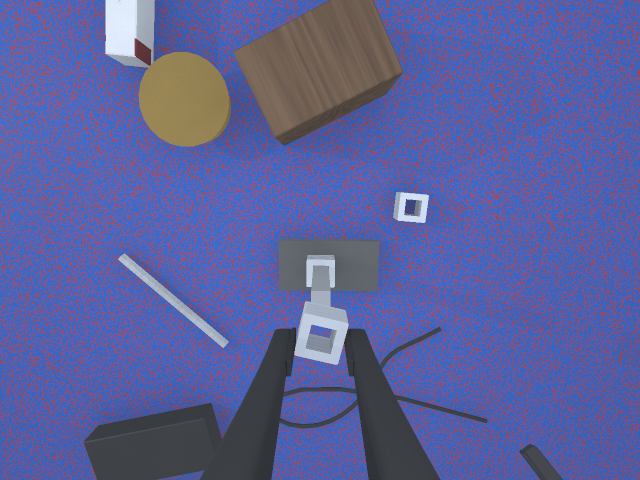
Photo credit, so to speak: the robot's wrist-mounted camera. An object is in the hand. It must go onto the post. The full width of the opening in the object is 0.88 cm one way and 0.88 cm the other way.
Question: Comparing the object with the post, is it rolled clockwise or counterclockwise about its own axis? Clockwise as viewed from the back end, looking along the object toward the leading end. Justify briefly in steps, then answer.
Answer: Across its leading end, its midline runs from (300, 320) to (341, 329)
Matched to the post, that would run from (300, 324) to (341, 324)
So it's rolled about 13° clockwise
Final answer: Clockwise
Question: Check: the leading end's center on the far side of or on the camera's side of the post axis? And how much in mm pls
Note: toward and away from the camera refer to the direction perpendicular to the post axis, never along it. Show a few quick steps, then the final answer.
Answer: Leading end at (321, 324), post at (320, 300)
Gap along the axis ≈ 20.8 mm
Pushed straight on, it lands at (320, 305)
Its miss has a component of 5.2 px away from the camera
Scale that way ≈ 2.23 px/mm
Offset = 5.2 / 2.23 = 2.3 mm
Final answer: Far side, 2.3 mm
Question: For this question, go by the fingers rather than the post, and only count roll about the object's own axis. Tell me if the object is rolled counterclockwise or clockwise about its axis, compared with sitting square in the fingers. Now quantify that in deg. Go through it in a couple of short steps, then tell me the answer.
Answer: Across its leading end, its midline runs from (300, 320) to (341, 329)
Square in the fingers, that would run from (300, 324) to (341, 324)
So it's rolled about 14° clockwise
Final answer: Clockwise, 14°
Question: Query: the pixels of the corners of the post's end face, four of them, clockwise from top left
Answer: (311, 290), (330, 291), (330, 309), (311, 309)
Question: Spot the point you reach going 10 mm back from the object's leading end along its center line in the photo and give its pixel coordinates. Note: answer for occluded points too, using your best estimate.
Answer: (321, 336)
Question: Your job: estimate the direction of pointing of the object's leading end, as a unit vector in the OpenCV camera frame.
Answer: [0.00, -0.17, 0.99]
